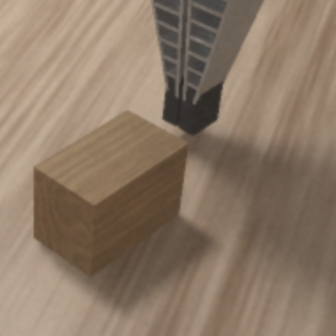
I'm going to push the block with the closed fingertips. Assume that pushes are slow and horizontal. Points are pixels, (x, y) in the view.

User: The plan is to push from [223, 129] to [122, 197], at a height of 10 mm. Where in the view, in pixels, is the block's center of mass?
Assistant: [109, 191]

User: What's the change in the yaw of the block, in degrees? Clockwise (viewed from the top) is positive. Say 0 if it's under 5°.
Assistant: 0
